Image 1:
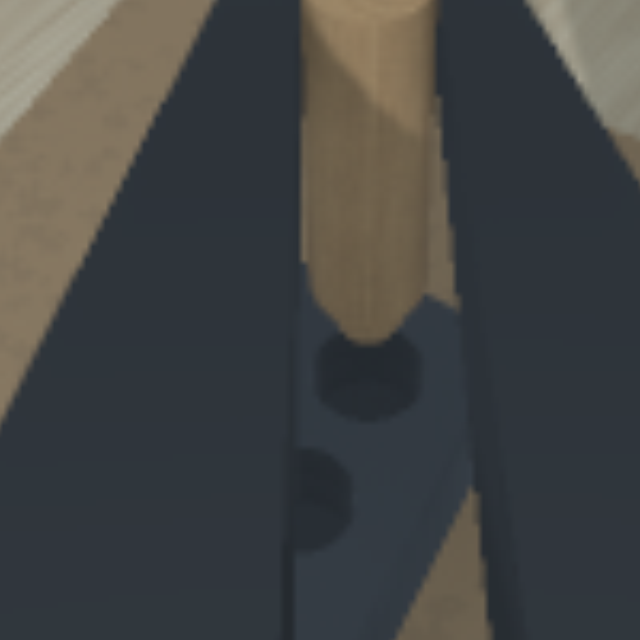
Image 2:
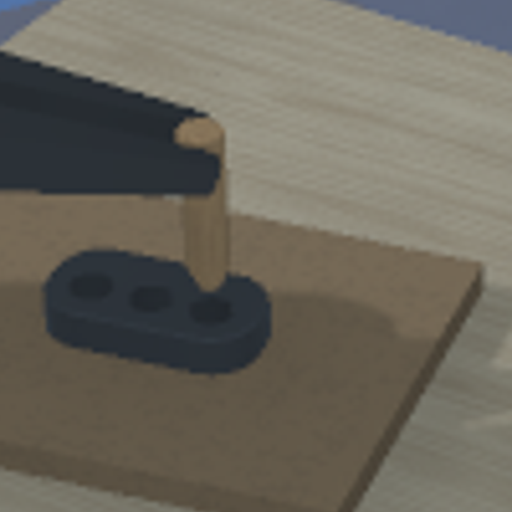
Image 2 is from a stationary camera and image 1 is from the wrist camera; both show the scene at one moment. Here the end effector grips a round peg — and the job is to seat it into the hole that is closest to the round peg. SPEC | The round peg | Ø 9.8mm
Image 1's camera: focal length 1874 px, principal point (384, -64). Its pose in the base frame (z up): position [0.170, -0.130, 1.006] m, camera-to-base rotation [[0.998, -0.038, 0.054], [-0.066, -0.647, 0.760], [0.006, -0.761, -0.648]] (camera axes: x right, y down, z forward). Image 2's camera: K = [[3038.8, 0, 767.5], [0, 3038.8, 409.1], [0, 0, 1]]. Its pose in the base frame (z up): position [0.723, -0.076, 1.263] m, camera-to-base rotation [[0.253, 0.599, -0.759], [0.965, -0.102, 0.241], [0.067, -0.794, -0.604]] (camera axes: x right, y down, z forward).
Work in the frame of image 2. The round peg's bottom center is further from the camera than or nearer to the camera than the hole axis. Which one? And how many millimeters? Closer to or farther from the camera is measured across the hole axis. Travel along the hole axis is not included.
0.0 mm
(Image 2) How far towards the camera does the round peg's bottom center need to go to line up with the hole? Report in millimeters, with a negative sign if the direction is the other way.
0.0
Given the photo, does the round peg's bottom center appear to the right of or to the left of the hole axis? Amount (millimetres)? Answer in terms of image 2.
0.0 mm
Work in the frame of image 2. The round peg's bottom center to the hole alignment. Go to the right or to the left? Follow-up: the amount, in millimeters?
0.0 mm
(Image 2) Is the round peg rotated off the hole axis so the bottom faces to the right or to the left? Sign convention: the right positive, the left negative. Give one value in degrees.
0
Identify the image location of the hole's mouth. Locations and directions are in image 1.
(368, 372)
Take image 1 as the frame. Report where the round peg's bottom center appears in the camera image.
(368, 321)
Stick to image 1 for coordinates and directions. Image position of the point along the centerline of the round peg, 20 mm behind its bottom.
(368, 160)
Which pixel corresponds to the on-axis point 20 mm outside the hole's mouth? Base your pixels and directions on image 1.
(368, 220)
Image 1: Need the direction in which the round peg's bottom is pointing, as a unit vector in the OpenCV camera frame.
[-0.01, 0.76, 0.65]
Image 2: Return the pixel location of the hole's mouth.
(211, 311)
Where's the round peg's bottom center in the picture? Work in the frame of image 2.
(209, 284)
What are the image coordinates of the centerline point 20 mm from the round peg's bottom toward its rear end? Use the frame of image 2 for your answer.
(205, 207)
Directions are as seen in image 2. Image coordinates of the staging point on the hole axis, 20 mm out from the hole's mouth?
(207, 235)
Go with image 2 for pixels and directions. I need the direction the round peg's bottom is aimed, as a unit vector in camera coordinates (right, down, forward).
[-0.06, 0.79, 0.61]
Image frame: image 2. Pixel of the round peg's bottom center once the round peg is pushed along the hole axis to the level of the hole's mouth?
(211, 311)
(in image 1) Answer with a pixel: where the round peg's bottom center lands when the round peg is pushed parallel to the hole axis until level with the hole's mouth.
(368, 372)
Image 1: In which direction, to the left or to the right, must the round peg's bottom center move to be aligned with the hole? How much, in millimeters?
0.0 mm
